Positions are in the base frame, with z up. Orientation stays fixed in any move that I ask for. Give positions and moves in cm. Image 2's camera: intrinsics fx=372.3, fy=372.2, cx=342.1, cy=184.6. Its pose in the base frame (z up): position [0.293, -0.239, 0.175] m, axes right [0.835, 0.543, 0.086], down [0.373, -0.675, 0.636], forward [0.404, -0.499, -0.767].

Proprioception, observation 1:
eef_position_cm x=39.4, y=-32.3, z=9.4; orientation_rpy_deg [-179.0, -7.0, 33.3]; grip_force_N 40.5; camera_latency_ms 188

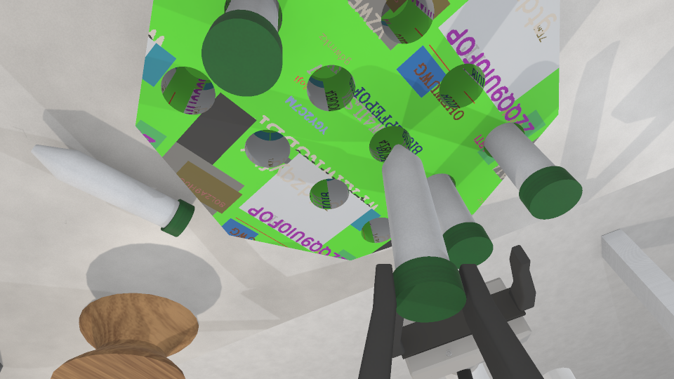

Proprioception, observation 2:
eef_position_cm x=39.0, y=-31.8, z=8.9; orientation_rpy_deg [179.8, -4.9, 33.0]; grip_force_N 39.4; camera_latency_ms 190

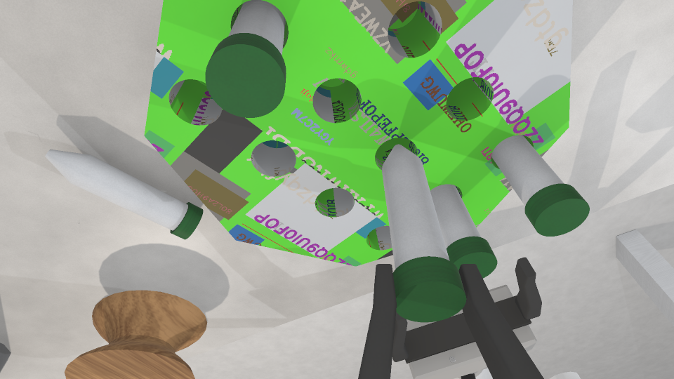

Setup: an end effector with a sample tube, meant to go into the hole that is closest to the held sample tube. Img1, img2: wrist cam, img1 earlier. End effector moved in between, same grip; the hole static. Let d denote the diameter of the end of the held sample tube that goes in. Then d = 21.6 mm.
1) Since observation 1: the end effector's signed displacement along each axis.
x=-0.4, y=0.5, z=-0.5

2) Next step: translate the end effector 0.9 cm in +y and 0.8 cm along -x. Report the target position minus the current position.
x=-0.8, y=0.9, z=0.0

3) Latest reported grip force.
39.4 N

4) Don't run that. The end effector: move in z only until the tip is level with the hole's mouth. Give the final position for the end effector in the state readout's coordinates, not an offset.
x=39.0, y=-31.8, z=8.7
